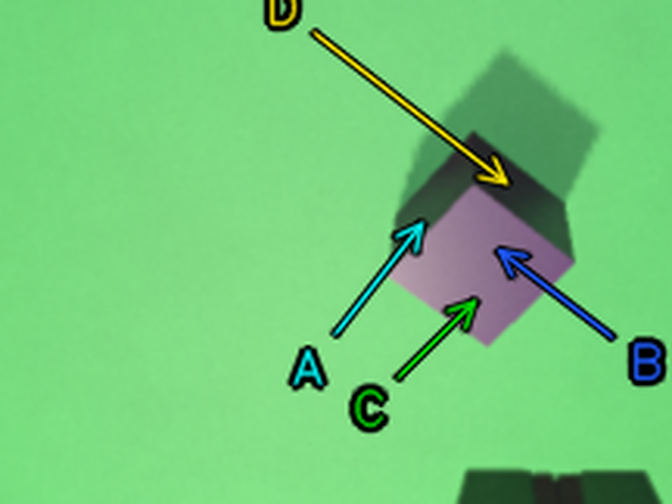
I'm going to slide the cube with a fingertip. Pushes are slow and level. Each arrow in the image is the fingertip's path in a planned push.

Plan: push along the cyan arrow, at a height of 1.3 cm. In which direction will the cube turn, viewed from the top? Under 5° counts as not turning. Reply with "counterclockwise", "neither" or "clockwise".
clockwise
